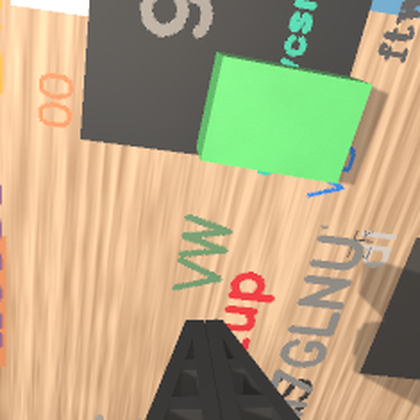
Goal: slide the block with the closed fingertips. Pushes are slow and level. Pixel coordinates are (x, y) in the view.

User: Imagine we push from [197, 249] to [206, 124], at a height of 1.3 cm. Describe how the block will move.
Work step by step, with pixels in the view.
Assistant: In the view, it goes mostly up.
The center of mass is at [277, 118].
The push's line passes left of the center of mass.
Pushing up, left of the center of mass, turns it clockwise.
Answer: It slides, and turns clockwise by about 30° (seen from above).
